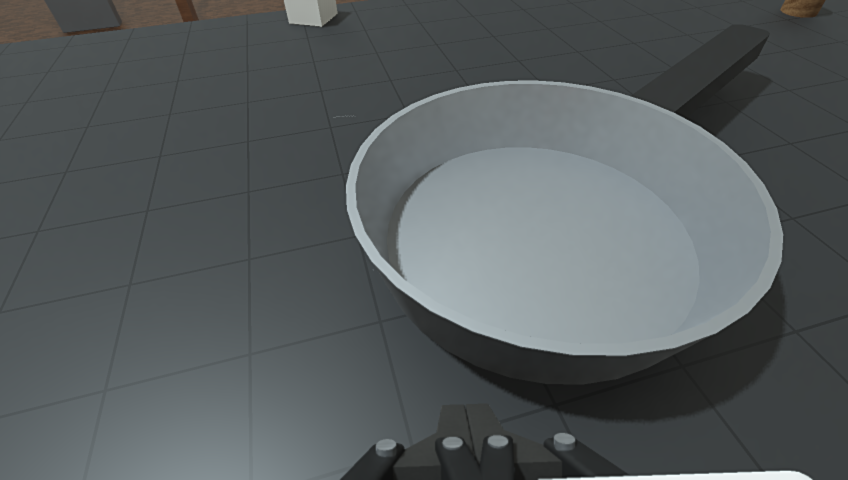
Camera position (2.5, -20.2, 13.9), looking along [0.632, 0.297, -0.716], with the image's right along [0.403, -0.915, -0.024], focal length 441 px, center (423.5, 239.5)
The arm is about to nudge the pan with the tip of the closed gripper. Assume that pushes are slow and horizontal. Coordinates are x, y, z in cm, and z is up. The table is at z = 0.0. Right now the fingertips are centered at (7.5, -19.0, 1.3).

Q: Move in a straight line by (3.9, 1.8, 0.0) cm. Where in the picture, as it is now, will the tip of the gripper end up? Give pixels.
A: (456, 299)

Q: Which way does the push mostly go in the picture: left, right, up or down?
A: up

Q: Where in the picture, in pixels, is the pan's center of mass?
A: (554, 206)

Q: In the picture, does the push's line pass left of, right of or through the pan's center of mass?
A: Left of it

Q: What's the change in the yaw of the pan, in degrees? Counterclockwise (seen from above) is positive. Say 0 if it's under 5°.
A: -9

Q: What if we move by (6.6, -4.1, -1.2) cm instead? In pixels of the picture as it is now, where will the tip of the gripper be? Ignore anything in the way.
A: (629, 316)

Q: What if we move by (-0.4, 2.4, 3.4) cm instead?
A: (372, 341)
